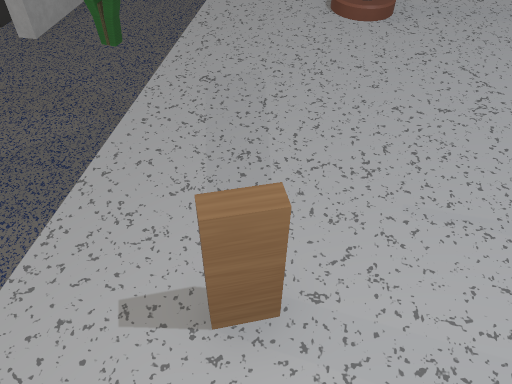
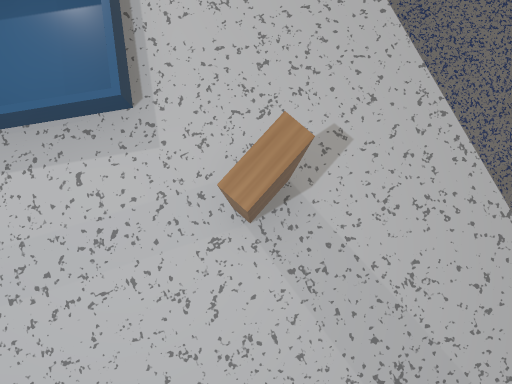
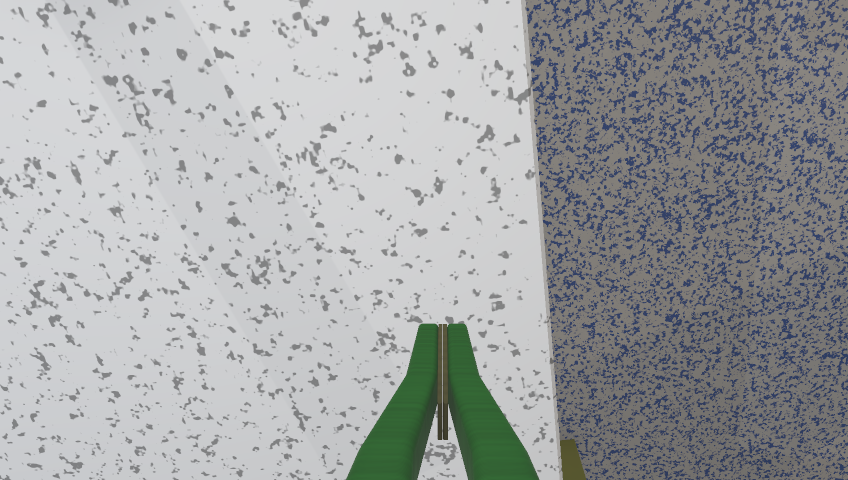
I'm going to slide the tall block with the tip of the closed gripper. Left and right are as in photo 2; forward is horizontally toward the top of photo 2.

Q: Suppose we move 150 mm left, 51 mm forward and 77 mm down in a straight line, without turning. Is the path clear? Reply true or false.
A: false
